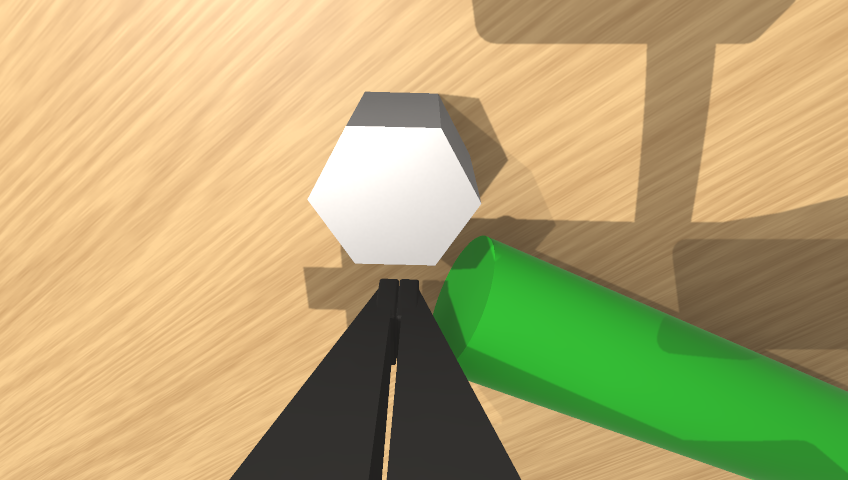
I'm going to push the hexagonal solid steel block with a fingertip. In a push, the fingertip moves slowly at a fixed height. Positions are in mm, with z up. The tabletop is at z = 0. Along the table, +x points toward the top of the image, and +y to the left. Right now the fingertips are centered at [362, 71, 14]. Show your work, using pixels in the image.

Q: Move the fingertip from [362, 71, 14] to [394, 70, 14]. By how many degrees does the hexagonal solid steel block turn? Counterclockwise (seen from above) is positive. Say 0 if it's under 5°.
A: Center of mass: [398, 174]
Path: [399, 302] to [398, 205]
The line of the push goes through the center of mass.
That leaves almost no lever to turn it.
Answer: 0
